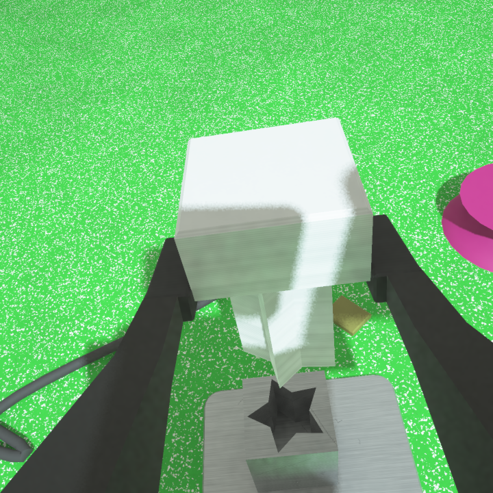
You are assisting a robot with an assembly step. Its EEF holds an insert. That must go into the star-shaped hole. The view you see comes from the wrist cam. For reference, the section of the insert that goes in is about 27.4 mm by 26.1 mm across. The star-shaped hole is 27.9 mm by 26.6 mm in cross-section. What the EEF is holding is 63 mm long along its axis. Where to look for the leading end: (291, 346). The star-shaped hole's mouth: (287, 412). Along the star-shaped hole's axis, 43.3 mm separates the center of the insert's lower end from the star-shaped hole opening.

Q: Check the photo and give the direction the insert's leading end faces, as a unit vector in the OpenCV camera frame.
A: [0.15, 0.74, 0.66]

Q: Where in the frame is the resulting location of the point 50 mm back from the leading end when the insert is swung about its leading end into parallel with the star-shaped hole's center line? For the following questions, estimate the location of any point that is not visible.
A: (277, 227)

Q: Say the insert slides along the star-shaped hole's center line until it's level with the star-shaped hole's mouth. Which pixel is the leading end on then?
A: (298, 409)

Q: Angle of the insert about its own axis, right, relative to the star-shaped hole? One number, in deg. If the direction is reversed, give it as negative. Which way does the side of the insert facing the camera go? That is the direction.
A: -0.7

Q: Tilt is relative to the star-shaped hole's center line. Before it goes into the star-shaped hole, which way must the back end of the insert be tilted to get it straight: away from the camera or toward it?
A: The back end must be tilted 4.7° toward the camera.

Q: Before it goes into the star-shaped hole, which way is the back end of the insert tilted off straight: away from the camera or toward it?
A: The back end is tilted 4.7° away from the camera.

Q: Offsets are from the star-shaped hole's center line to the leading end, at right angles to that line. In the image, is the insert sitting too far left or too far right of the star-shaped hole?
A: Right
